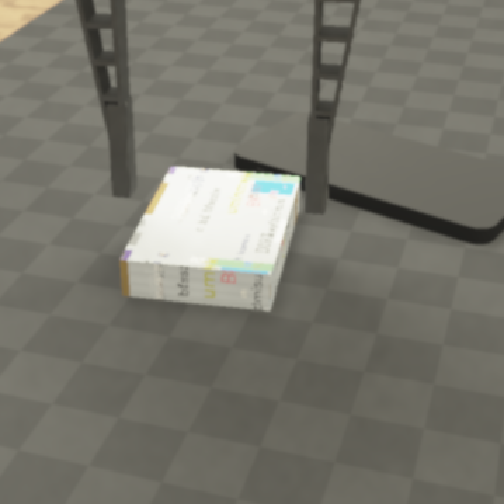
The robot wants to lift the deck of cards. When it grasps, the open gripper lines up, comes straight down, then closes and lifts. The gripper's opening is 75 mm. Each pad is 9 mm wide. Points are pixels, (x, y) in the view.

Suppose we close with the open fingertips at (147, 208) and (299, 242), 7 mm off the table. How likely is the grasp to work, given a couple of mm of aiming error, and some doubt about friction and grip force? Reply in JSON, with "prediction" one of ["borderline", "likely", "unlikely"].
{"prediction": "likely"}
